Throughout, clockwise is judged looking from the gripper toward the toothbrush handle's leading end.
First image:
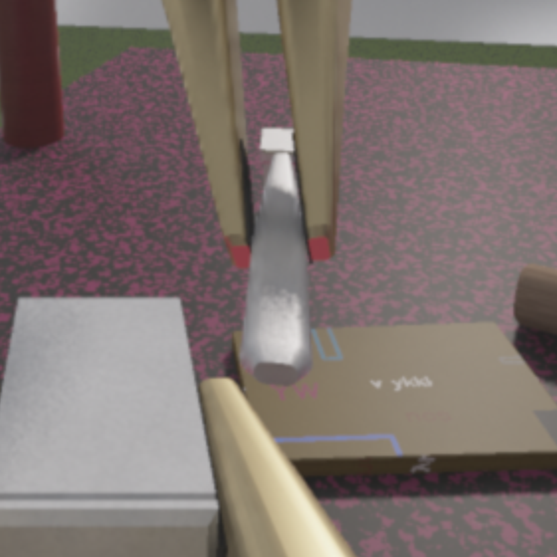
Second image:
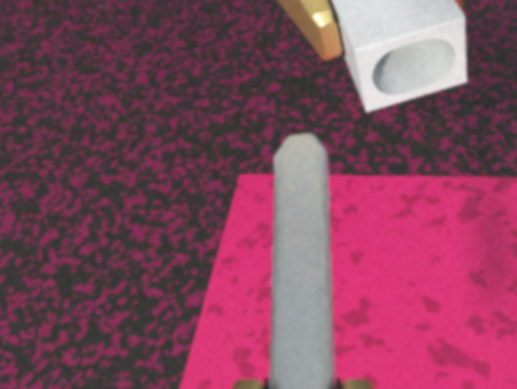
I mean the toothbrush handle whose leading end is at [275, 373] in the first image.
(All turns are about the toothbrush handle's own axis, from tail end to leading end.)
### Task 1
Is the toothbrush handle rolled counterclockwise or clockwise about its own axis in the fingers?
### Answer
counterclockwise
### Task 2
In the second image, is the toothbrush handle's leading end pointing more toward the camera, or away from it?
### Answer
away
